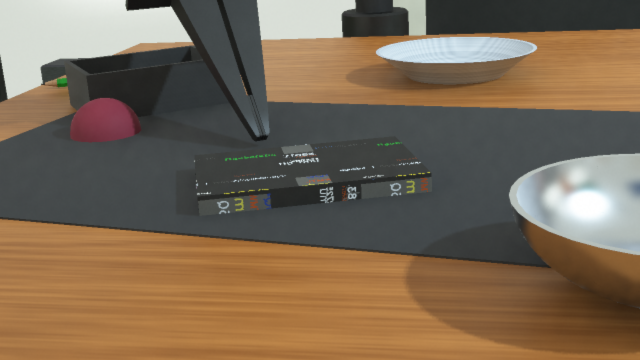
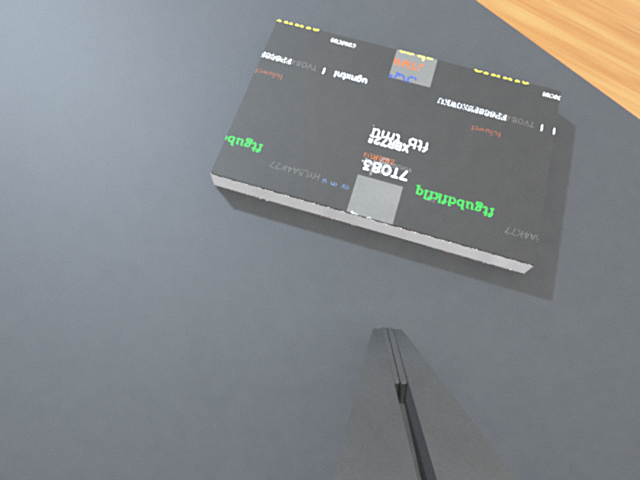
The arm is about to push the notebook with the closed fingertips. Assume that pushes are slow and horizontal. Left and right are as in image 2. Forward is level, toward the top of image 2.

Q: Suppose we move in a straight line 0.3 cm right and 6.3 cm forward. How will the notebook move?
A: It slides along with almost no turn.
